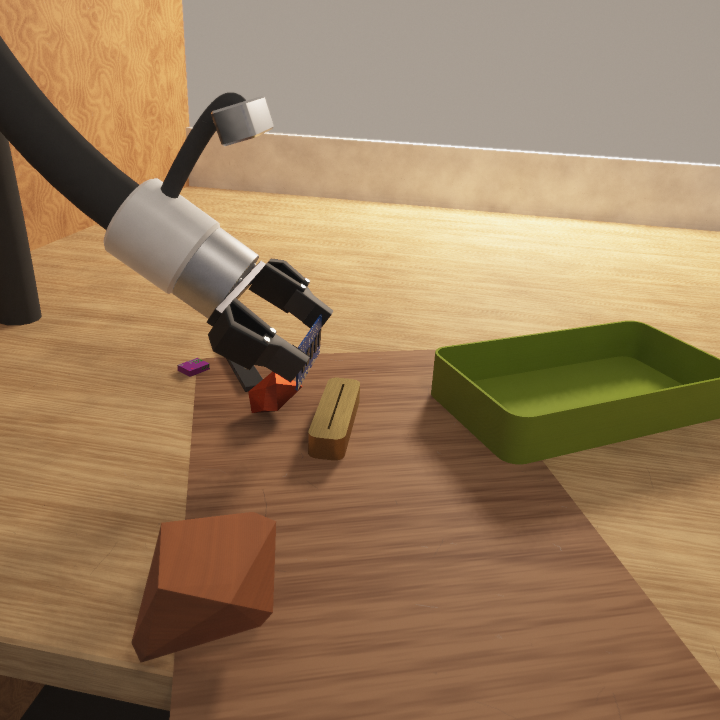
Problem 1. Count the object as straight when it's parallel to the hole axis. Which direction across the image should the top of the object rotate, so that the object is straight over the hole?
Left
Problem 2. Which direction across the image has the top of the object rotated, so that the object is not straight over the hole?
Right
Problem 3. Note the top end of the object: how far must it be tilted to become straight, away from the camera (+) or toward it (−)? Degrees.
-2°
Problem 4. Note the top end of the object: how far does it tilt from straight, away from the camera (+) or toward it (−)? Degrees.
2°
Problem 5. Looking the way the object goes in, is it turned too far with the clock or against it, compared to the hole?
With it
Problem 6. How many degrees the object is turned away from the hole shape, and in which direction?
2° clockwise
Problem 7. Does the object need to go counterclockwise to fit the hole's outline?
Yes
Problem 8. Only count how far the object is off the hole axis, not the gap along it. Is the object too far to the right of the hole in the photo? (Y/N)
N
